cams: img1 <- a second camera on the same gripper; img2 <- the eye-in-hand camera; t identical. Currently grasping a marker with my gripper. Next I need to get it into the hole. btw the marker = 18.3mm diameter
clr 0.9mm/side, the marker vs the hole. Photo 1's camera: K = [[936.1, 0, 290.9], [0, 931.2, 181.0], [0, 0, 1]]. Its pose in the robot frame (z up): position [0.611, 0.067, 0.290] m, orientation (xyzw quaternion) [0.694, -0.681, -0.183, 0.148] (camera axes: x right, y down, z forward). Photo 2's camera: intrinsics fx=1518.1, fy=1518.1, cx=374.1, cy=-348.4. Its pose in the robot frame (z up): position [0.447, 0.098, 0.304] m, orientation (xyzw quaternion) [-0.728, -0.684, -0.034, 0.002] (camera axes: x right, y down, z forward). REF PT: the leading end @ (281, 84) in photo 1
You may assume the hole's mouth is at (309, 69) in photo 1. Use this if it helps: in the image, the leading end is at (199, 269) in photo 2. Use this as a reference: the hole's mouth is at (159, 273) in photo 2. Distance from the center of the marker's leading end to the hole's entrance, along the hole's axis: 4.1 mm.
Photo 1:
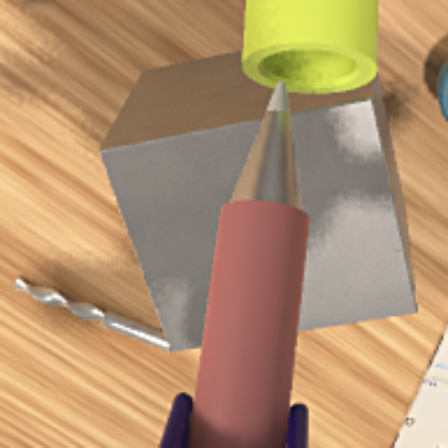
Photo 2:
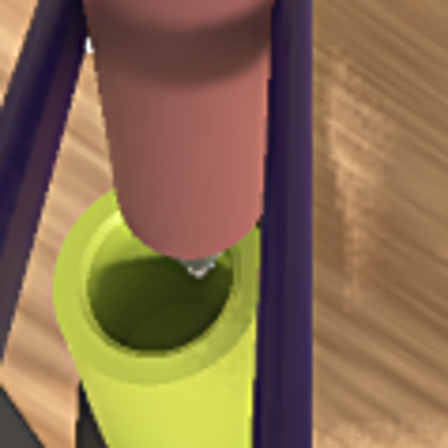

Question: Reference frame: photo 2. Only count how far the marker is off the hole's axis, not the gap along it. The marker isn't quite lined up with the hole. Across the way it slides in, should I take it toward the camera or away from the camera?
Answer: away
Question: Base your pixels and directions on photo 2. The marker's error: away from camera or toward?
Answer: Toward the camera.
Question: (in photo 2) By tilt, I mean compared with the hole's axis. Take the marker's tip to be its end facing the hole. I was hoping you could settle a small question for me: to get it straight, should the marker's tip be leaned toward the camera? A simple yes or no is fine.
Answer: Yes
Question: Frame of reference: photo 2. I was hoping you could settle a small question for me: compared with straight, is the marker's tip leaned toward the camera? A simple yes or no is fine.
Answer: No
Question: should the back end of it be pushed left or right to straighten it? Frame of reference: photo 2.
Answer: left
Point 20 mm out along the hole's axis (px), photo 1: (306, 157)
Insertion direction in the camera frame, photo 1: [0.04, -0.96, 0.26]
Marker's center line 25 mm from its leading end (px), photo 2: (193, 196)
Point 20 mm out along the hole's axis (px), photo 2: (142, 208)
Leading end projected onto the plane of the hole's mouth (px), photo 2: (201, 281)
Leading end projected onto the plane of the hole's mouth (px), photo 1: (282, 66)
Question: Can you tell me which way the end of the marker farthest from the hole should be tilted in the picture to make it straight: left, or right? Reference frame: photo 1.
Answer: Right
